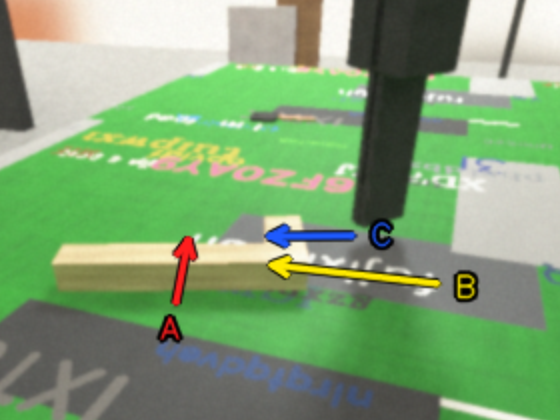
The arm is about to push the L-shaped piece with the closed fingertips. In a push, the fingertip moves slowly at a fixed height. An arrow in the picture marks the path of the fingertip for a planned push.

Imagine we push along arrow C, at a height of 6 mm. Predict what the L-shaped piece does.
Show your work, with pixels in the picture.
The push goes from (352, 235) to (269, 236).
In the picture, it goes mostly left.
The center of mass is at (205, 261).
The push's line passes above the center of mass.
Pushing left, above the center of mass, turns it counterclockwise.
Answer: It slides, and turns counterclockwise by about 15° (seen from above).
